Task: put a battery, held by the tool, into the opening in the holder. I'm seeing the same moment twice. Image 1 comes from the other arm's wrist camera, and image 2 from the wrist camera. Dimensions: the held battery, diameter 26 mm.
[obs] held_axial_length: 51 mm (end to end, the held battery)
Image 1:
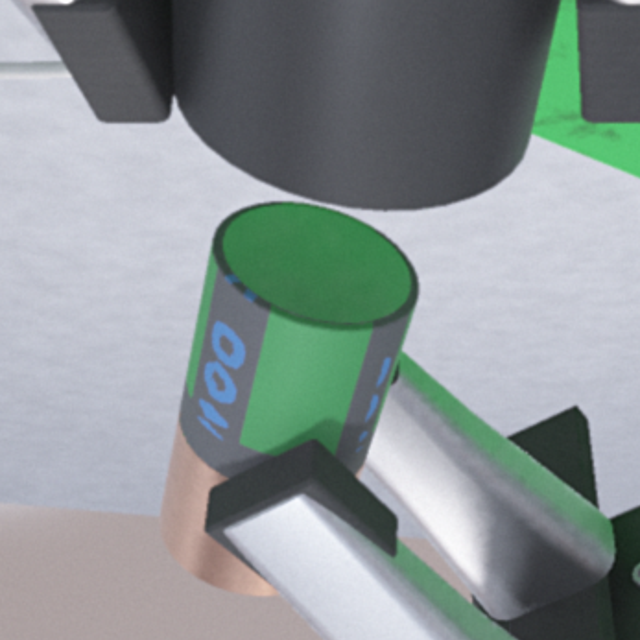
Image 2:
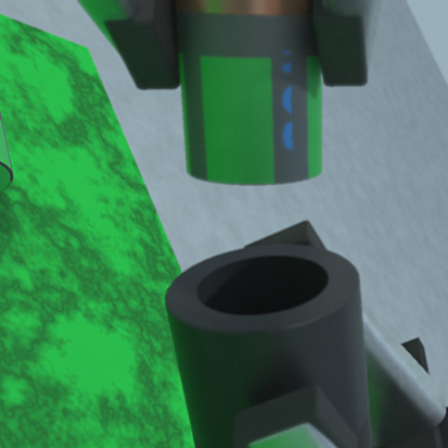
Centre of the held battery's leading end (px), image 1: [319, 261]
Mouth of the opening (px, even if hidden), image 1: [357, 101]
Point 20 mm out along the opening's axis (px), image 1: [341, 240]
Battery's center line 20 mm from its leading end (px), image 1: [288, 380]
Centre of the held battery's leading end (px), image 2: [255, 171]
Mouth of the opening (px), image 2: [263, 283]
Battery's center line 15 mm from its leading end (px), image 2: [252, 91]
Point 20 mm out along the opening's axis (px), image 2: [250, 190]
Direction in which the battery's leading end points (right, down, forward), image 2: [-0.03, 0.92, 0.38]
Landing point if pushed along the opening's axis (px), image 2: [269, 277]
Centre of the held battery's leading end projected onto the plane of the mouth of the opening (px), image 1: [334, 103]
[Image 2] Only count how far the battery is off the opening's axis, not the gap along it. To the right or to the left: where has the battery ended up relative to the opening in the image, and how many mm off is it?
To the right, 1.5 mm
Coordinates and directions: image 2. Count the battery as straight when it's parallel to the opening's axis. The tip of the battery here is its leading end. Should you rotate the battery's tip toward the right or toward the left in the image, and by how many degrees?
Toward the right, 6°
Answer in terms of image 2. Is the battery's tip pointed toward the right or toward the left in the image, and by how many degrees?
Toward the left, 6°
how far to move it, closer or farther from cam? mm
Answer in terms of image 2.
closer, 2.3 mm
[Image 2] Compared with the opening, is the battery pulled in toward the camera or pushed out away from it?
Pushed out
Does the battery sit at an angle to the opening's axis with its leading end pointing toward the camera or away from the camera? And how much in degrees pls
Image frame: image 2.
Toward, 6 deg
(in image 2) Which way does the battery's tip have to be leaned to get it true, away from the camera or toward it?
Away
